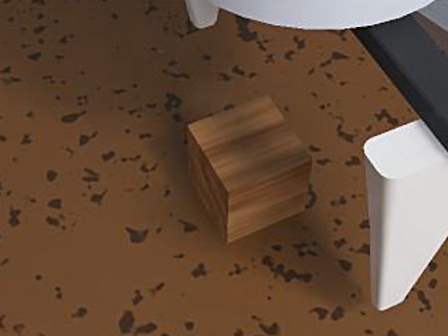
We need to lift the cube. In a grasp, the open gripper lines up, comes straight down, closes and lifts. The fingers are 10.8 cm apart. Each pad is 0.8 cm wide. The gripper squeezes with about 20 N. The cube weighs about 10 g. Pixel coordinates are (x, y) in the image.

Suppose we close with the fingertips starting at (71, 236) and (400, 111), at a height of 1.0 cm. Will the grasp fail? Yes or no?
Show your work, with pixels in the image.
Way in: clear.
The fingers overlap it by 1.6 cm from their tips.
Width at the pads: 2.5 cm
Once gripped, the pads press on it head-on.
Weight: about 10 g
Center of mass: (247, 169), 0.2 cm horizontally from the middle of where it's gripped
The pads can hold that.
Answer: No
